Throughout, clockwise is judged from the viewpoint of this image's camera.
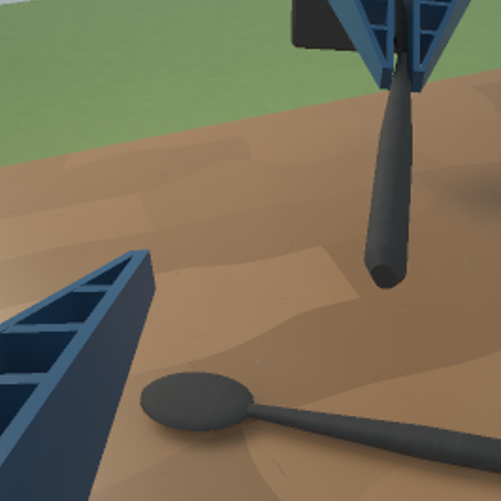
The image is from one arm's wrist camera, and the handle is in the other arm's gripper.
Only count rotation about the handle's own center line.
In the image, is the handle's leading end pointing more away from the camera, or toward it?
toward
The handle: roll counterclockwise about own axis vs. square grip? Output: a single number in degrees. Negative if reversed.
27
